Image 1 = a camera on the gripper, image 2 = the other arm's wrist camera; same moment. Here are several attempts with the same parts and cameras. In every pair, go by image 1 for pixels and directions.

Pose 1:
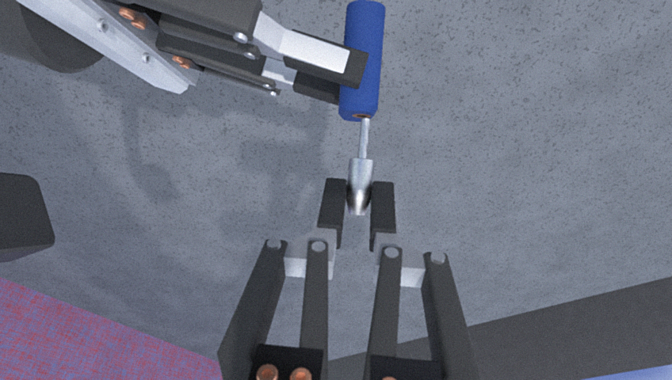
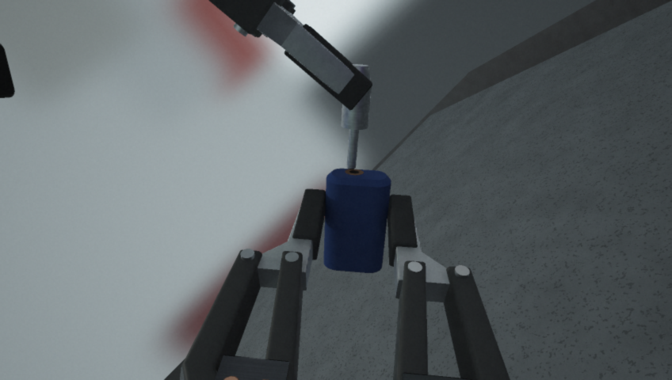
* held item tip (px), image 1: (365, 117)
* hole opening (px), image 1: (361, 116)
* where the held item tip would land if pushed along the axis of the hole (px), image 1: (366, 115)

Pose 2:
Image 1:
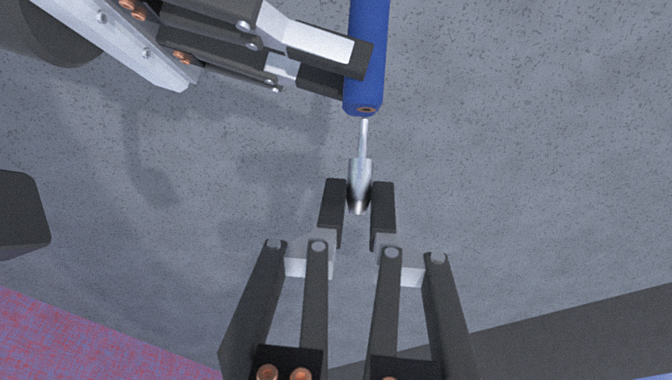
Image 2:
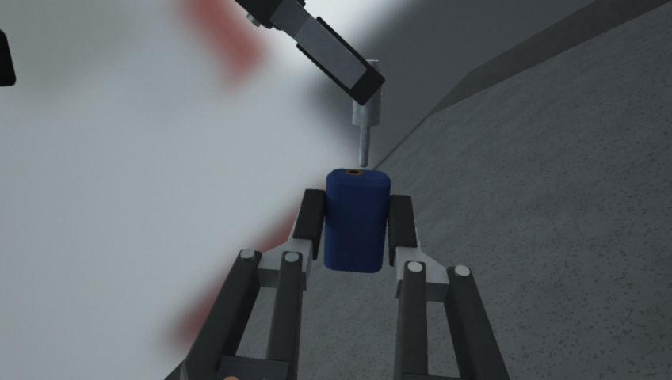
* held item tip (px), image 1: (364, 118)
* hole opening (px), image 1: (366, 109)
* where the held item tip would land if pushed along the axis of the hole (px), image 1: (364, 111)
